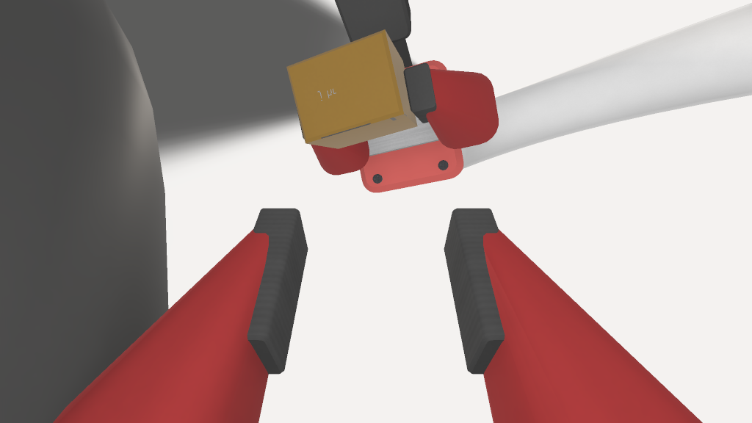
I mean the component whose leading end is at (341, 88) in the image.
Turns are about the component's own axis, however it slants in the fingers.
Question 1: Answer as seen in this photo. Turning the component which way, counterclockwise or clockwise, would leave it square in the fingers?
clockwise
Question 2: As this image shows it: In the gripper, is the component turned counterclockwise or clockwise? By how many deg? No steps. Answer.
counterclockwise, 2.1°
